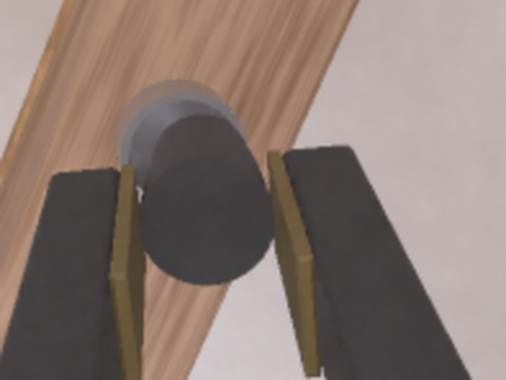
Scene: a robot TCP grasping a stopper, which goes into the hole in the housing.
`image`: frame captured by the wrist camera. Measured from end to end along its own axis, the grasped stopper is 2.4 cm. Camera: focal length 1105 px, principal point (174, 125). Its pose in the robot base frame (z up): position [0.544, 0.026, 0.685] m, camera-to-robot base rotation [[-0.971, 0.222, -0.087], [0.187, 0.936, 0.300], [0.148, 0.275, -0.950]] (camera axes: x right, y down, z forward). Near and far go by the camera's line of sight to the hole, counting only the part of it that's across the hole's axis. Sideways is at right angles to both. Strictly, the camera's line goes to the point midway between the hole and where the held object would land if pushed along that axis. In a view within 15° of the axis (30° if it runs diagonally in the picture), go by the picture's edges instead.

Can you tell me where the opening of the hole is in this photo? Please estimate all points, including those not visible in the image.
(184, 154)
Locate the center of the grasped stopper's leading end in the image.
(200, 160)
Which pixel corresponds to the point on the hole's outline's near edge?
(158, 107)
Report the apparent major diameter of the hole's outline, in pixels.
112
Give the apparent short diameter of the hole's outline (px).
104
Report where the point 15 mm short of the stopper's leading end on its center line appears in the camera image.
(204, 196)
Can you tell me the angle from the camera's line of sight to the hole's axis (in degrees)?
20
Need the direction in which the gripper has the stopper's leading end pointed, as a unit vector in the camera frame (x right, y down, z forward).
[-0.01, -0.30, 0.95]
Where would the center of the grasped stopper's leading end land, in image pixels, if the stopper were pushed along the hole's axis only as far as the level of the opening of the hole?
(198, 155)
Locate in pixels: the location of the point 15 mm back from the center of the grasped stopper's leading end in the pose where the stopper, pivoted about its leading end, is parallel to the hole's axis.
(219, 194)
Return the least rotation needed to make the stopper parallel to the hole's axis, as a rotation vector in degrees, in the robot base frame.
[0, -8, 0]
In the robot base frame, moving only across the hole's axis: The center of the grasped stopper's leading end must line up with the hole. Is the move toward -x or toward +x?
+x
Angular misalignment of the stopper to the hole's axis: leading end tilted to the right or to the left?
Right
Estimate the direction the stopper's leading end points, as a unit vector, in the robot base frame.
[-0.14, 0.01, -0.99]
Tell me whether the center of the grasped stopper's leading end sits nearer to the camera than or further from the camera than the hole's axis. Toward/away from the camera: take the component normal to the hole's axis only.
Further
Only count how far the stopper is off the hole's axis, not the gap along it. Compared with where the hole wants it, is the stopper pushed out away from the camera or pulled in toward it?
Pushed out
